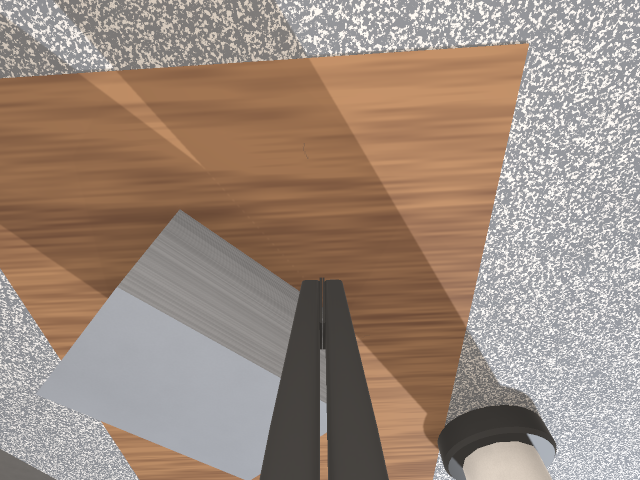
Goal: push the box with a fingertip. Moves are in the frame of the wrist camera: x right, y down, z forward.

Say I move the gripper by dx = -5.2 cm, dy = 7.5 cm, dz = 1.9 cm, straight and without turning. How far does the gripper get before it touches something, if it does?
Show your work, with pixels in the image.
Path of the gripper's tip: [322, 290] to [206, 450]
Height above the table: 6.0 cm to 8.3 cm
Nothing is in the way.
Answer: All the way
